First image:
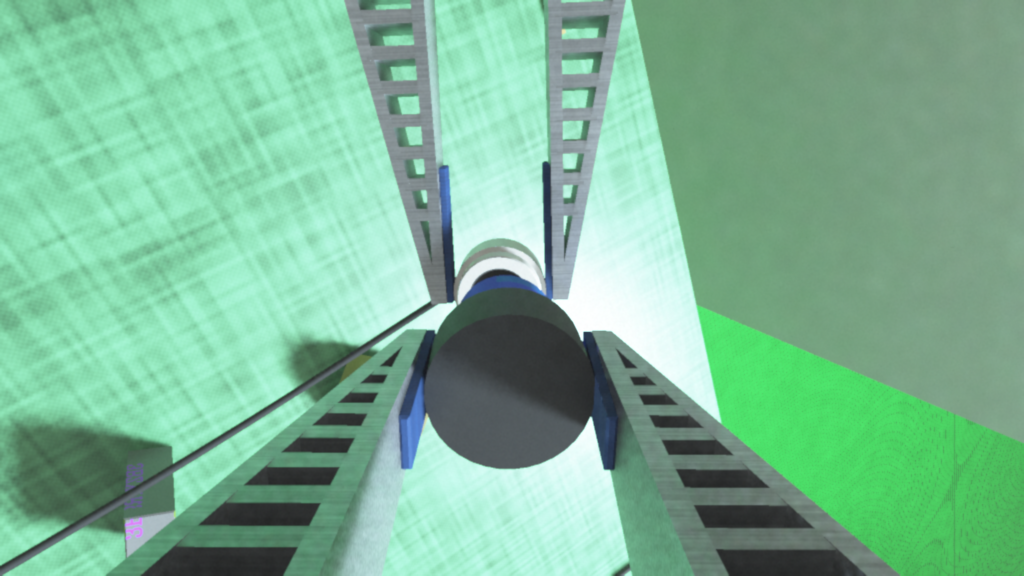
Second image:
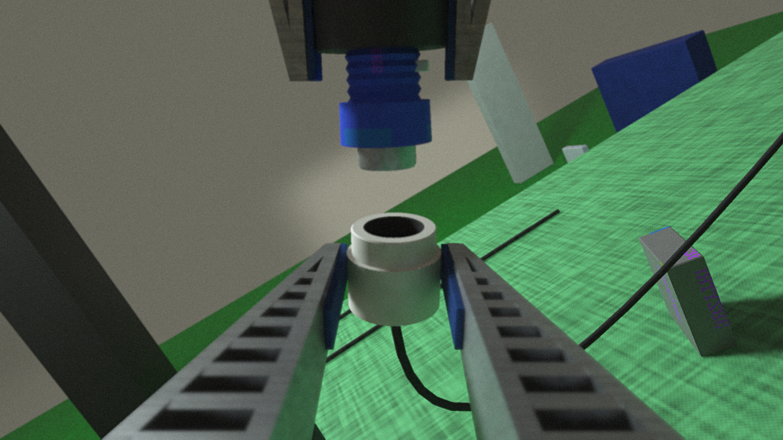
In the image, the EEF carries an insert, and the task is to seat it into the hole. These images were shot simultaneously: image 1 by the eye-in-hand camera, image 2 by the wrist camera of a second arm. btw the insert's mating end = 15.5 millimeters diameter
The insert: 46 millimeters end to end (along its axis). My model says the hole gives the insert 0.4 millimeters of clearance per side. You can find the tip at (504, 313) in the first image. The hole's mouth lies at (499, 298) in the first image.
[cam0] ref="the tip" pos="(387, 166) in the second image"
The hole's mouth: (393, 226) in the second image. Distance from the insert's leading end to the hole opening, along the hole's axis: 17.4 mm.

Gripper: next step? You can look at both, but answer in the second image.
Swing the insert's tail end 5° toward the camera, pivoting on its tip. Shift the insert 1.6 mm right. Then guide it straight in.
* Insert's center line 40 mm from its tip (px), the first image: (509, 381)
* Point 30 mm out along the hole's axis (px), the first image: (496, 328)
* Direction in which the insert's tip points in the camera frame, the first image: [-0.04, -0.31, 0.95]
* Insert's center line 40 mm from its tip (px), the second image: (380, 4)
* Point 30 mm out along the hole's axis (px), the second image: (393, 118)
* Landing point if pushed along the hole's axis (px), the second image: (388, 226)
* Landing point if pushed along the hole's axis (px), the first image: (505, 297)
